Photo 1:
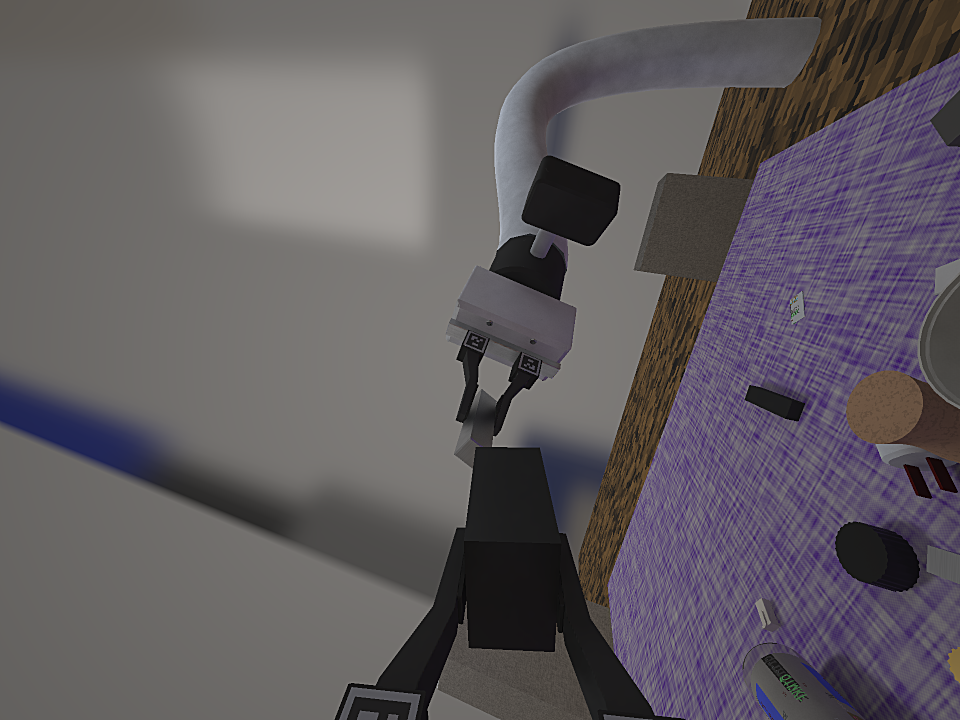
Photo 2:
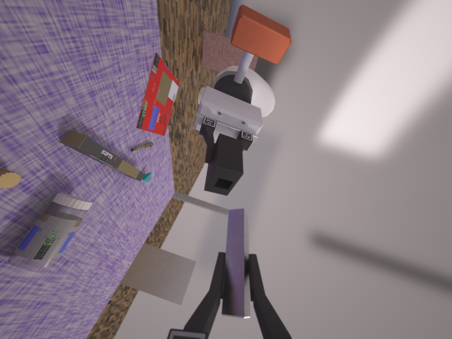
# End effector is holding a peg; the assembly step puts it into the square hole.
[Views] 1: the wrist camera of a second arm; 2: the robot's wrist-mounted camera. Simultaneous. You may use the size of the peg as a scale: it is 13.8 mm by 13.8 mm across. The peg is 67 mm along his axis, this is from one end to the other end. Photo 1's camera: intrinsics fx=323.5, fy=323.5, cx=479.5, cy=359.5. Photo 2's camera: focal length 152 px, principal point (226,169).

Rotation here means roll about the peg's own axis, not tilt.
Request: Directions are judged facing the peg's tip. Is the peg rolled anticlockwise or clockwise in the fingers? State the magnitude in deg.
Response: 17° clockwise

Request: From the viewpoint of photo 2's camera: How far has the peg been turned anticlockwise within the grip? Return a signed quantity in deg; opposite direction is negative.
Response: 17

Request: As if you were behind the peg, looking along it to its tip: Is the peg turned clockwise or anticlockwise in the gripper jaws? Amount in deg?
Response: 17° anticlockwise

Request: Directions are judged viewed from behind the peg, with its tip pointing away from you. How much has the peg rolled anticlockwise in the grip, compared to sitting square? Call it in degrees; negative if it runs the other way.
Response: 17
